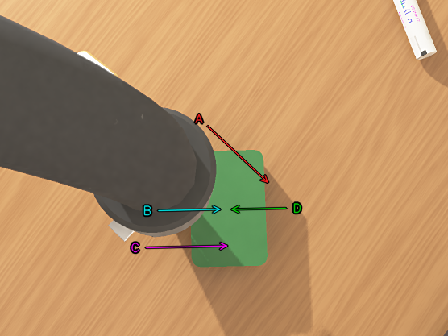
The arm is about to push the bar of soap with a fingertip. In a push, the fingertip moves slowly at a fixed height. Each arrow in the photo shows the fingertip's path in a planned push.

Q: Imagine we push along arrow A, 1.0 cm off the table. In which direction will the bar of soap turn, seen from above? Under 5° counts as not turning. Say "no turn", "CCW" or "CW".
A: CW
